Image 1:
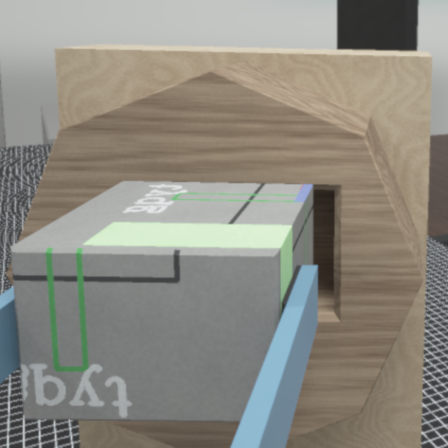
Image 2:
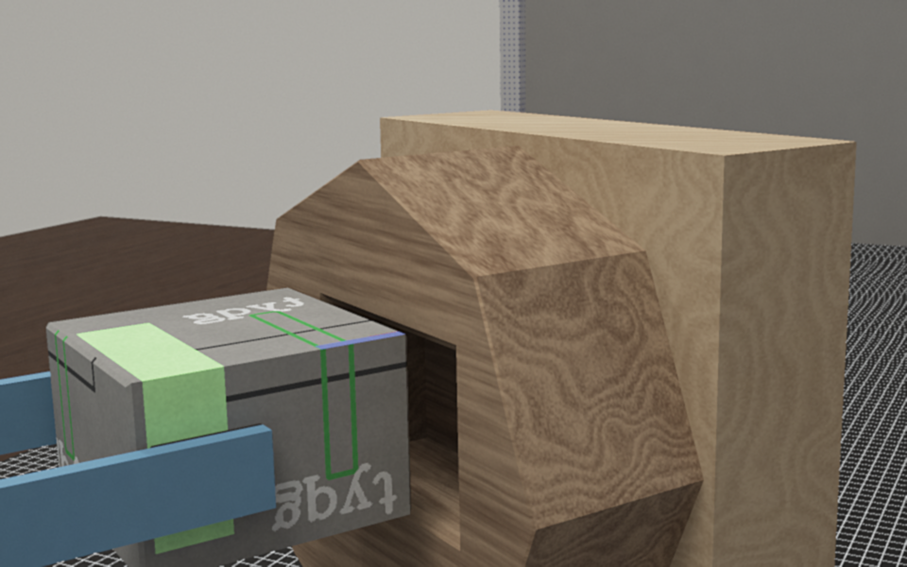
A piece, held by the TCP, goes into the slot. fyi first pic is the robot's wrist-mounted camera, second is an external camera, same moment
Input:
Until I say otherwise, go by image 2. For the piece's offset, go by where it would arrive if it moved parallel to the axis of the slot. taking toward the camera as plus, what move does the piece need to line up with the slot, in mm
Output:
+2.6 mm
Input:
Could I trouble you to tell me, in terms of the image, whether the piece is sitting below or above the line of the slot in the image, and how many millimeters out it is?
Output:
Above, 5.3 mm
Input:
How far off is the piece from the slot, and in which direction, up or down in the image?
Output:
5.3 mm up
